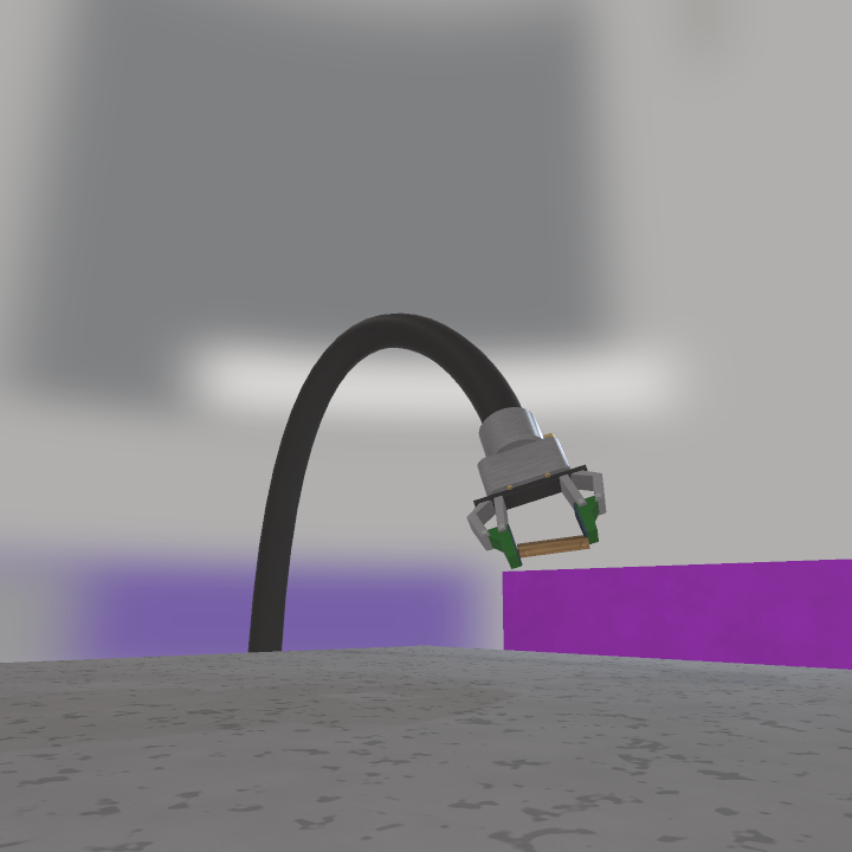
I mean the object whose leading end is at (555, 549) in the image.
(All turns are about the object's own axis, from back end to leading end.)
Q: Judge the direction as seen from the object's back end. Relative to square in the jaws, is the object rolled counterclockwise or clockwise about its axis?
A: Counterclockwise

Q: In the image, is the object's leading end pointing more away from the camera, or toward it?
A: Toward

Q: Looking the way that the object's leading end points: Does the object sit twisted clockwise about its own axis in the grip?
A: No

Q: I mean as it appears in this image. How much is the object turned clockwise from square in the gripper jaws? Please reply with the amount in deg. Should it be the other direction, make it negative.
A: +10

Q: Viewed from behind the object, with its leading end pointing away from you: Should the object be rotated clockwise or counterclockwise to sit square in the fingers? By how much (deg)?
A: 10 degrees clockwise
